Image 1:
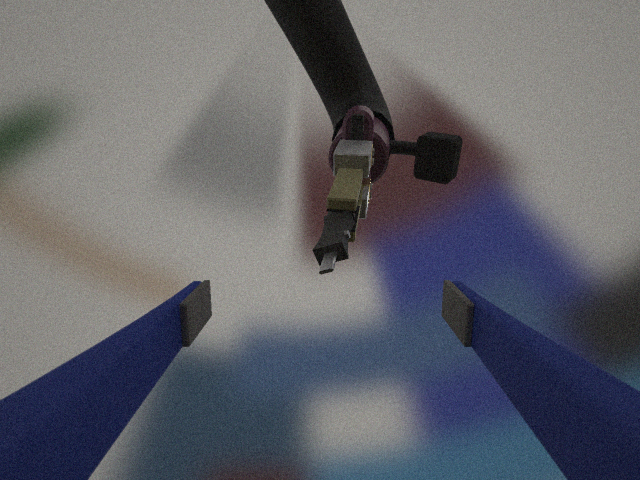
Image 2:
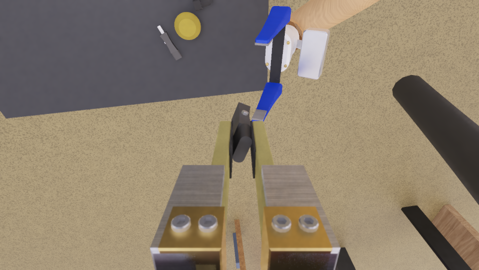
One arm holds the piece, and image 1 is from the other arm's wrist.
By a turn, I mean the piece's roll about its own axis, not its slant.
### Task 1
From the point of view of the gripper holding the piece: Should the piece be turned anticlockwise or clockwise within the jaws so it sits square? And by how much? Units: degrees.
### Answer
Anticlockwise, 22°
